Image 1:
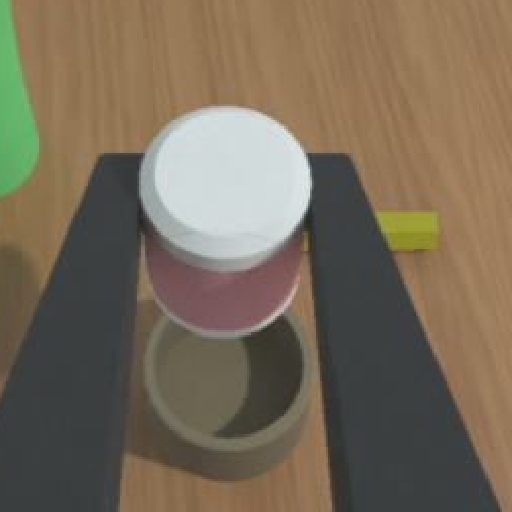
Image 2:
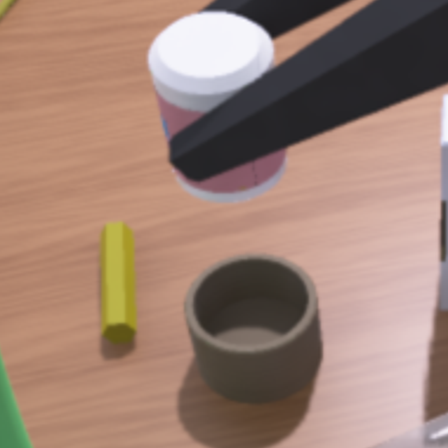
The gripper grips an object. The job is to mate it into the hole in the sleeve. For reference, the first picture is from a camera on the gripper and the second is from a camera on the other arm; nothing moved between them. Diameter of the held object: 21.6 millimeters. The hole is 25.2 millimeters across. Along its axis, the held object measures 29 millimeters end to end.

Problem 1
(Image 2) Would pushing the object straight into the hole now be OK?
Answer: Yes. It's lined up and straight, so guide it straight in.
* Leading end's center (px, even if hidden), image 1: (222, 271)
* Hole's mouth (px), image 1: (228, 362)
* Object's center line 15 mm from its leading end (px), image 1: (224, 223)
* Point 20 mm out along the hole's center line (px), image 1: (229, 316)
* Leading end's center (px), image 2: (232, 170)
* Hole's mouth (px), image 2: (250, 300)
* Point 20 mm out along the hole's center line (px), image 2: (239, 235)
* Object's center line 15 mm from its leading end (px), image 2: (220, 108)
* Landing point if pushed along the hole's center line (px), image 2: (255, 304)
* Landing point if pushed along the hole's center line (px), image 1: (222, 367)
